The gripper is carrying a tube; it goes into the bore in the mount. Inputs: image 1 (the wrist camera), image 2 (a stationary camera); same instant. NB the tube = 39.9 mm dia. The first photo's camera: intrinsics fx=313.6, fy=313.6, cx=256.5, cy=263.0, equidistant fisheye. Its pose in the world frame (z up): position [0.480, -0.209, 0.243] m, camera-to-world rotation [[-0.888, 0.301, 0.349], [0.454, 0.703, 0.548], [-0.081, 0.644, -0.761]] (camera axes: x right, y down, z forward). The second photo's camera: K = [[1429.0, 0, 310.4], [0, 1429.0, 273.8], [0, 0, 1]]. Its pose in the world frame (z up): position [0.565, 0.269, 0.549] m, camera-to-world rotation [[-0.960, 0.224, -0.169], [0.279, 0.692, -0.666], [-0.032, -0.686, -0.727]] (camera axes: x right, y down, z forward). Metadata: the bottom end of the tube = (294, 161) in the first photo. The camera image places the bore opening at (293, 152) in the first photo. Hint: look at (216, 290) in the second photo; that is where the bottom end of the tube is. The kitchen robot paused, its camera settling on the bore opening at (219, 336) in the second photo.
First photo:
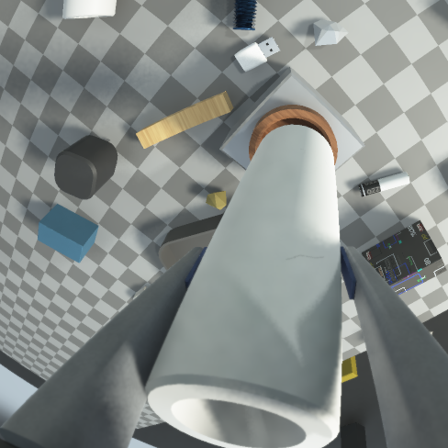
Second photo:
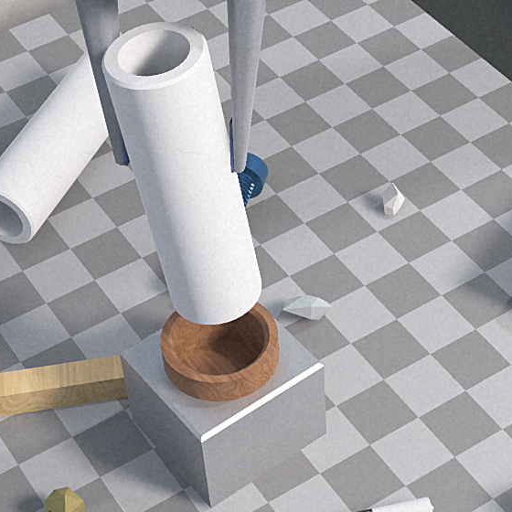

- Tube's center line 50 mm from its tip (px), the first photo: (284, 211)
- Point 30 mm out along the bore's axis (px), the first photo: (294, 172)
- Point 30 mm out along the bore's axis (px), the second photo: (213, 291)
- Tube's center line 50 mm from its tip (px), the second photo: (195, 208)
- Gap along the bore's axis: 26.2 mm
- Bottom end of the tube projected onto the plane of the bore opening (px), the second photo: (221, 329)
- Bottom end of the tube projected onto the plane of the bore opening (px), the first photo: (293, 145)
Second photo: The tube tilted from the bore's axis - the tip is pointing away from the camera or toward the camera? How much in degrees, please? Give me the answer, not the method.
Toward, 1°
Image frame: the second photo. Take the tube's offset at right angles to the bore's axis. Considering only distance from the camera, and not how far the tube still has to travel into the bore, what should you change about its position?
Move it closer to the camera
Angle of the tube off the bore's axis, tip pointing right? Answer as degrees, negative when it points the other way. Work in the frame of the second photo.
+6
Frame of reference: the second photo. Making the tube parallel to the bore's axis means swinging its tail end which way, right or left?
Right
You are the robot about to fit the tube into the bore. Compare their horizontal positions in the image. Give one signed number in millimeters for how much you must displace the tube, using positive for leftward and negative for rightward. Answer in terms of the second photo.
+1.3 mm
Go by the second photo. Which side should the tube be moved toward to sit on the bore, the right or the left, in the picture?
left
